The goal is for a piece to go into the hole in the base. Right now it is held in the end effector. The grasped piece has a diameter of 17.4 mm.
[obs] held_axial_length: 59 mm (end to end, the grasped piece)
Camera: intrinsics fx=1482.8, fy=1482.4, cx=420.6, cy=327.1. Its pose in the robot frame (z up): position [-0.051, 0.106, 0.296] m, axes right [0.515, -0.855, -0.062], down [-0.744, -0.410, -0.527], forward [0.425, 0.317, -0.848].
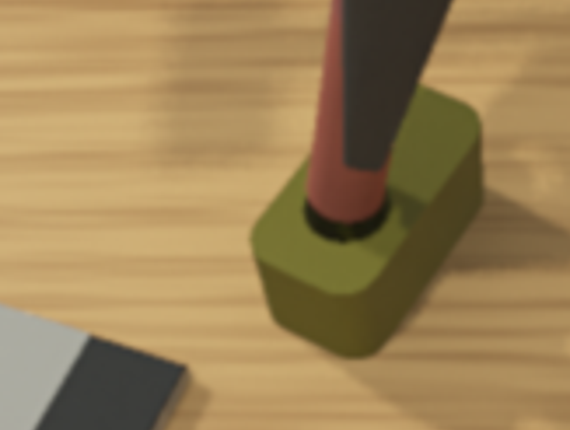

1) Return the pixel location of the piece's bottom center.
(345, 189)

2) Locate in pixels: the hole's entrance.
(347, 207)

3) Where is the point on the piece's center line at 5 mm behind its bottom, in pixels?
(347, 176)

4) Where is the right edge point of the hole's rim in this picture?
(391, 200)

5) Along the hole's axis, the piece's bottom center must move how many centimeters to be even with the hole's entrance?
0.4 cm

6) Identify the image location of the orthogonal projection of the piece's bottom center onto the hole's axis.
(345, 198)

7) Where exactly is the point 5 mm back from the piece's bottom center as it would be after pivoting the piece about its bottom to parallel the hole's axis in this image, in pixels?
(342, 176)

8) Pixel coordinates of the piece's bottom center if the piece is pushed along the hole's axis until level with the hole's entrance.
(346, 199)

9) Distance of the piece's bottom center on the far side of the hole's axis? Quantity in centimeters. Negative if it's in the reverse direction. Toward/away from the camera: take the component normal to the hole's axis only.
0.2

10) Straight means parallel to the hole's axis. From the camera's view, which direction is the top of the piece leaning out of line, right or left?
Right

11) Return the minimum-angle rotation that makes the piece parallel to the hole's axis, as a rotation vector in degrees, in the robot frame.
[-10, -6, 0]

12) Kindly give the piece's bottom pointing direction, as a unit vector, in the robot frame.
[-0.11, 0.18, -0.98]
